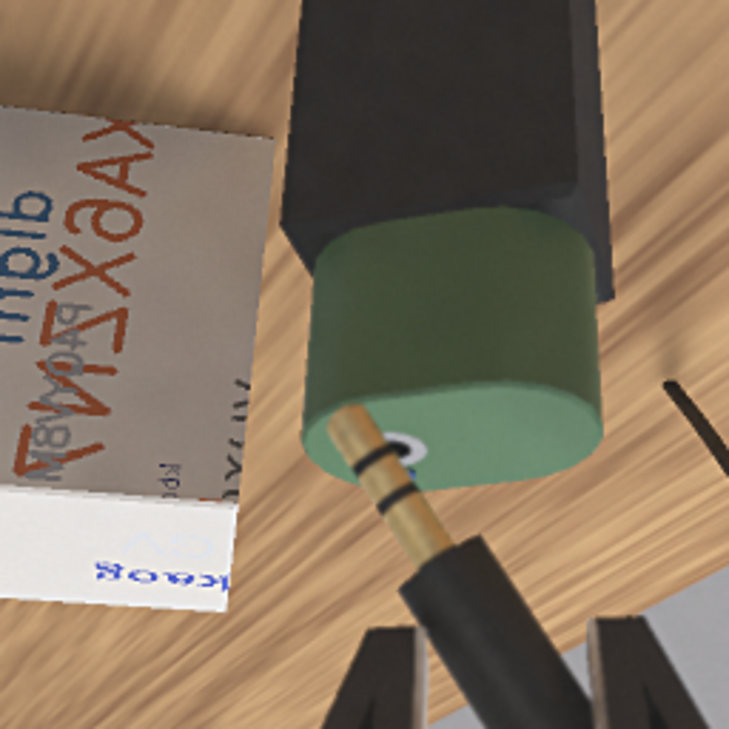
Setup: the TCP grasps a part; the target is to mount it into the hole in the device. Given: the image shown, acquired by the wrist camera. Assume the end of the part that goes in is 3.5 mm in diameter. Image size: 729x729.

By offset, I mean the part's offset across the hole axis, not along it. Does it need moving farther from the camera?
Yes.

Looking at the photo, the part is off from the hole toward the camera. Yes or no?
Yes

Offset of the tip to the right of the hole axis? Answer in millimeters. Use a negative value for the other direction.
-4

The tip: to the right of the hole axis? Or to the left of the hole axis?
left

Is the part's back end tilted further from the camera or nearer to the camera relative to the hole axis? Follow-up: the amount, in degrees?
further, 11°

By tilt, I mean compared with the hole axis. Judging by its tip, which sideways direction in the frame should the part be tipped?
Right

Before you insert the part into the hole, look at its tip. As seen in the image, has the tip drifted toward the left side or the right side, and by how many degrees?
The left side, 35 degrees

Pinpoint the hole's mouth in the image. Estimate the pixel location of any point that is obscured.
(390, 449)

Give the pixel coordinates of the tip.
(342, 412)

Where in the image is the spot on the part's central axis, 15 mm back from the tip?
(447, 574)

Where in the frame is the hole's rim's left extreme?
(368, 448)

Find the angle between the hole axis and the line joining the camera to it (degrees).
63°

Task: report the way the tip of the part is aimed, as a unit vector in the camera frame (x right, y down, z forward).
[-0.55, -0.79, 0.26]

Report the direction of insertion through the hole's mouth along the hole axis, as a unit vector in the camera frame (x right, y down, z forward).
[-0.01, -0.84, 0.55]

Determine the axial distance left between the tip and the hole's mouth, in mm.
5 mm

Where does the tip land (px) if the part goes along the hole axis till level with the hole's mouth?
(345, 357)

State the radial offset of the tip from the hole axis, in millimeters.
16 mm
